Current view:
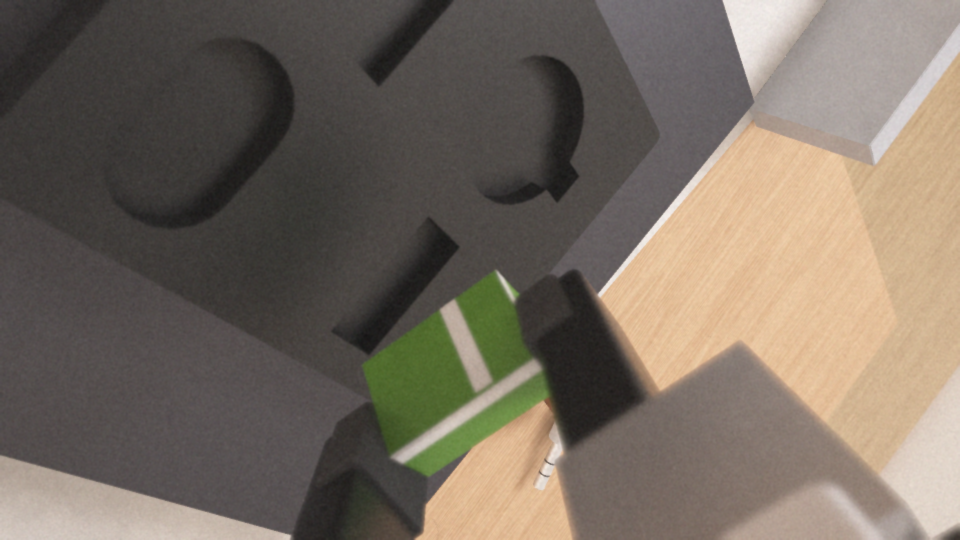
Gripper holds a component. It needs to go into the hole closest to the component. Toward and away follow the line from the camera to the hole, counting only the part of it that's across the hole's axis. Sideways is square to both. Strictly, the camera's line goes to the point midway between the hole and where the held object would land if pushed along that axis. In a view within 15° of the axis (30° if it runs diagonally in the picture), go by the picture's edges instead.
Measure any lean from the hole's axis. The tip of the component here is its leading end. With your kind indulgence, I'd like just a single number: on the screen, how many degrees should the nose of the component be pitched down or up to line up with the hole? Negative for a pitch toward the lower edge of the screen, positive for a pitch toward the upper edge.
-19.1°
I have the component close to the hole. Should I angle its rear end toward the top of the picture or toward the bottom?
Top
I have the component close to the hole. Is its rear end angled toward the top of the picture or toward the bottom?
Bottom
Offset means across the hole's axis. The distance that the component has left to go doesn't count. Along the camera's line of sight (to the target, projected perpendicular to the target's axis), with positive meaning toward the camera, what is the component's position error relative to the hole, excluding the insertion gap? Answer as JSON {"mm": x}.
{"mm": 9.3}
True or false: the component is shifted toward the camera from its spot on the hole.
True
